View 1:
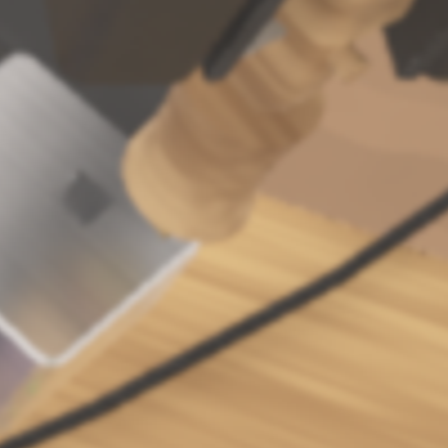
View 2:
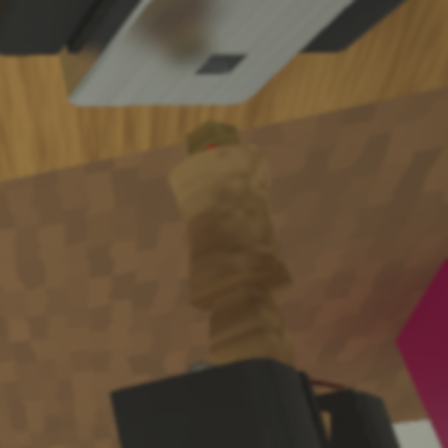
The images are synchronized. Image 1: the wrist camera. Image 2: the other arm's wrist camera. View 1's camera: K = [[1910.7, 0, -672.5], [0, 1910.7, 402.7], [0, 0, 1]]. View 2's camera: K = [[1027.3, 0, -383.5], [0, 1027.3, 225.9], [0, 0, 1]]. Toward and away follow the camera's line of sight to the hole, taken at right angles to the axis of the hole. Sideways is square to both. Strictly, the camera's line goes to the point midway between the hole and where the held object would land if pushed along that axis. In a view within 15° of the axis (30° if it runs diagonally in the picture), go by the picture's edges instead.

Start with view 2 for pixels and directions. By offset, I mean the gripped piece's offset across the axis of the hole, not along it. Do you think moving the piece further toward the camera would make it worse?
No
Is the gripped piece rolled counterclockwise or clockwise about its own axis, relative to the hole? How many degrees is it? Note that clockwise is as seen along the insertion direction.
12.8° clockwise
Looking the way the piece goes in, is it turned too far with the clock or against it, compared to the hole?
With it
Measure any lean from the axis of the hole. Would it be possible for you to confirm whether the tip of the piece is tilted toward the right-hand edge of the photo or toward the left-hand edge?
It is tilted toward the right-hand edge.
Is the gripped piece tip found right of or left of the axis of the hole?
Left
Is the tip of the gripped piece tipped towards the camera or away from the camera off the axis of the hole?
Away
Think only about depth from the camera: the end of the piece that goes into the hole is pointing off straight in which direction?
Away from the camera
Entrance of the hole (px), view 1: [82, 198]
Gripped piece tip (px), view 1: [168, 212]
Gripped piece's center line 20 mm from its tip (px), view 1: [243, 95]
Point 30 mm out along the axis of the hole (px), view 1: [218, 0]
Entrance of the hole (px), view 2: [220, 64]
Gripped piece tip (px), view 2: [210, 130]
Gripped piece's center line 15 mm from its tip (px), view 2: [229, 238]
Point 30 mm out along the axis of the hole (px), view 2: [289, 296]
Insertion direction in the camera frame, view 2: [-0.01, -0.91, 0.41]
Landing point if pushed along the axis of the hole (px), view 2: [200, 93]
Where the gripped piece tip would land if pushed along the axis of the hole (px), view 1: [145, 242]
